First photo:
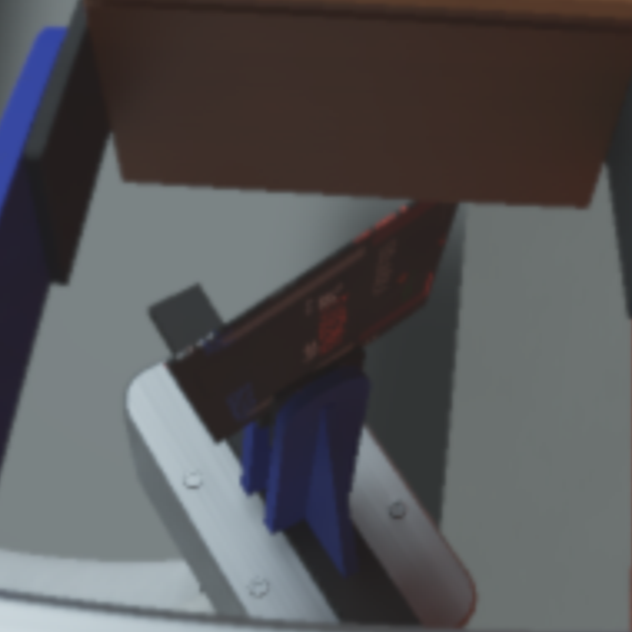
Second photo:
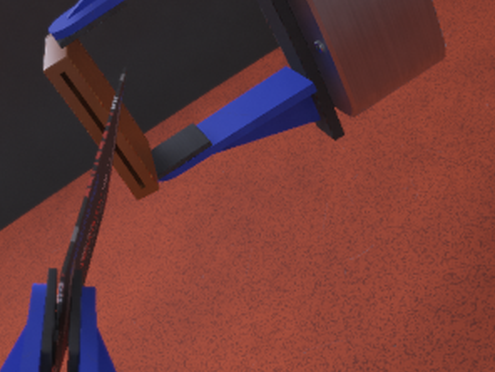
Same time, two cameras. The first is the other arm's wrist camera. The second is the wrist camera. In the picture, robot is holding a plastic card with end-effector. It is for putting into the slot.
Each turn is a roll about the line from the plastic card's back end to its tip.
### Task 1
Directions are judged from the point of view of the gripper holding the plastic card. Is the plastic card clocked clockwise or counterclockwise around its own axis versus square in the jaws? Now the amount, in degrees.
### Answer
clockwise, 2°
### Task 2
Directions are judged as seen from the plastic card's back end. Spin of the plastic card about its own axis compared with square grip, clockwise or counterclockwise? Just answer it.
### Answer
clockwise
